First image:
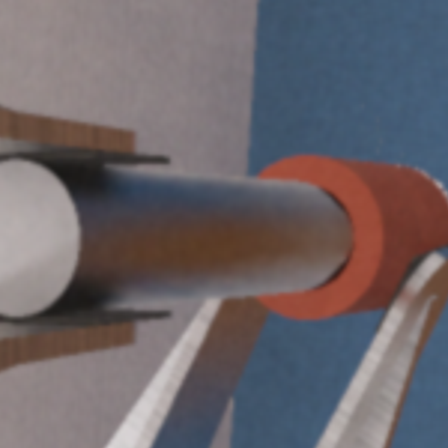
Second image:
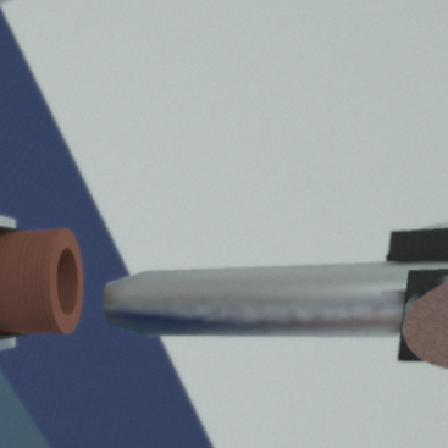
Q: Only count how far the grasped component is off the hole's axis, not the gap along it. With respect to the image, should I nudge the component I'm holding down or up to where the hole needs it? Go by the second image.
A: up
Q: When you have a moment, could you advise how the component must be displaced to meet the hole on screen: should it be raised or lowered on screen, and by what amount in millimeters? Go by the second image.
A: Raised, 5.7 mm
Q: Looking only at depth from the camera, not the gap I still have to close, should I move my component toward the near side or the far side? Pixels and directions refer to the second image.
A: Toward the near side.
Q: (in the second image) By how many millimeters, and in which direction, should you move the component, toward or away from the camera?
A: 3.8 mm toward the camera
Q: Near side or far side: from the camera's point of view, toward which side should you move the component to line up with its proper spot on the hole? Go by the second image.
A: Near side
